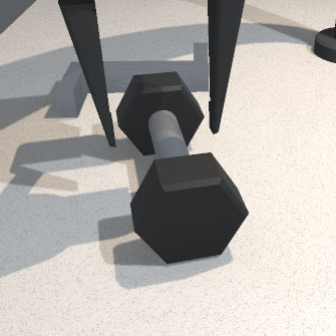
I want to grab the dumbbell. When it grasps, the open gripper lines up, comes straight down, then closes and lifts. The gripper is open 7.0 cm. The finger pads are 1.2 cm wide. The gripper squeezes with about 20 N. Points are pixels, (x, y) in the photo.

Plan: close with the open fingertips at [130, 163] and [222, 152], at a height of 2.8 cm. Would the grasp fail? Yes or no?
No
